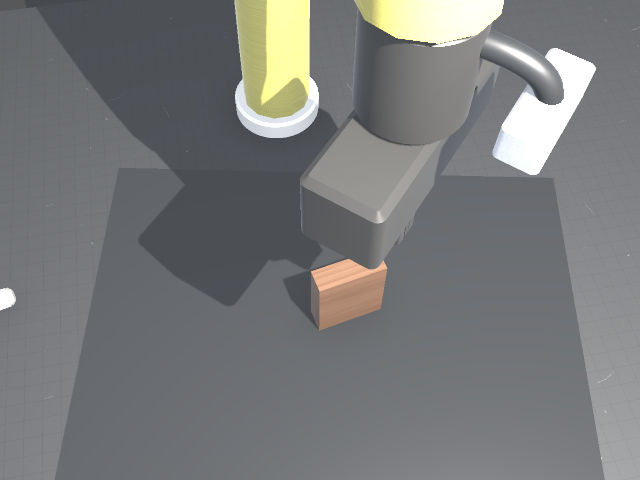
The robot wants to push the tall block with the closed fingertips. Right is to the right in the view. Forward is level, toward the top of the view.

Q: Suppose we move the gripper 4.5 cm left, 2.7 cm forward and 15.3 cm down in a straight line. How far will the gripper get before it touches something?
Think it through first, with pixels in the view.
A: Path of the gripper's tip: (390, 227) to (322, 294)
Height above the table: 19.1 cm to 3.7 cm
After 12.1 cm, a finger hits the tall block at (325, 272).
Answer: About 12.1 cm
